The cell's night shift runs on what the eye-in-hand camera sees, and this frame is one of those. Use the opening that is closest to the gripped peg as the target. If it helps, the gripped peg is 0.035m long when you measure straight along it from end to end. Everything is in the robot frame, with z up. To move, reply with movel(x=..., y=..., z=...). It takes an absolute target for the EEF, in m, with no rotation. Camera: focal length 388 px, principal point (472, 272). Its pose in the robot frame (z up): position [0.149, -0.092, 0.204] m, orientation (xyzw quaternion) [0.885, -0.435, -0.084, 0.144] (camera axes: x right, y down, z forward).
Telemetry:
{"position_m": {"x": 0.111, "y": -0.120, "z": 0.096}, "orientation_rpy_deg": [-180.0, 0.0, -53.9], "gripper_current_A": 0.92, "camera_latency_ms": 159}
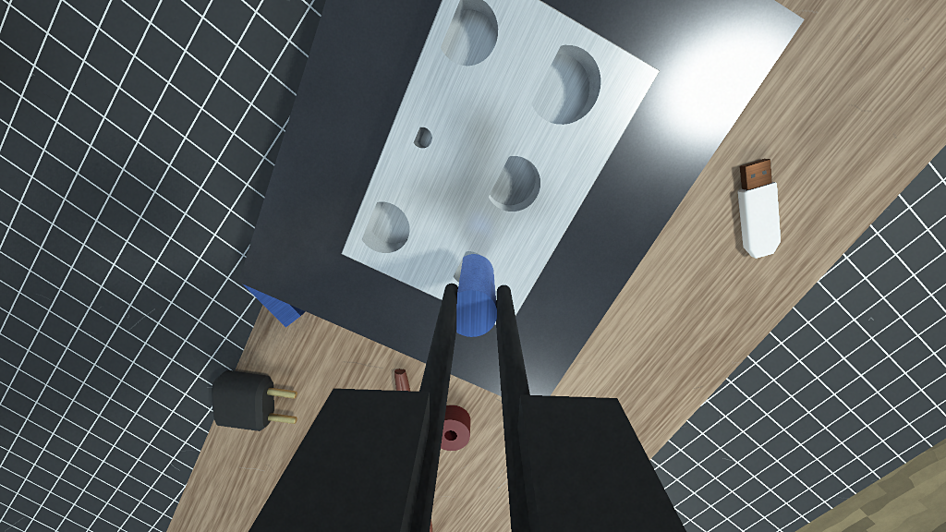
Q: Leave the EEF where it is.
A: movel(x=0.111, y=-0.120, z=0.096)

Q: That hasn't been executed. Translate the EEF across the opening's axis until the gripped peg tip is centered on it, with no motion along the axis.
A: movel(x=0.105, y=-0.121, z=0.096)

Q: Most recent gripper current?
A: 0.92 A
